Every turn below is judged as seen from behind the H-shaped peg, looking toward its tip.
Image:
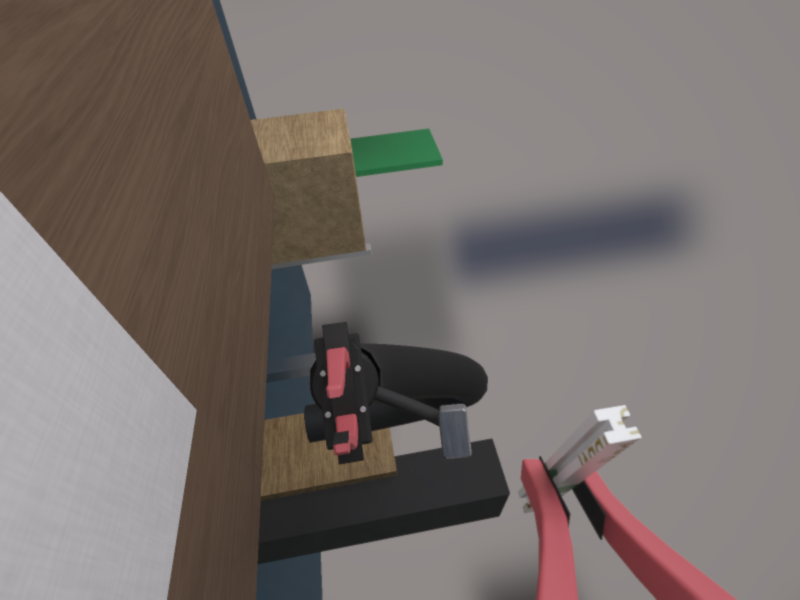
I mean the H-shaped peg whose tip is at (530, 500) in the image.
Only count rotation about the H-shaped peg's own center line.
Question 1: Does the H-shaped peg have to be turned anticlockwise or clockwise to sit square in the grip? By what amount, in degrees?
clockwise, 10.9 degrees
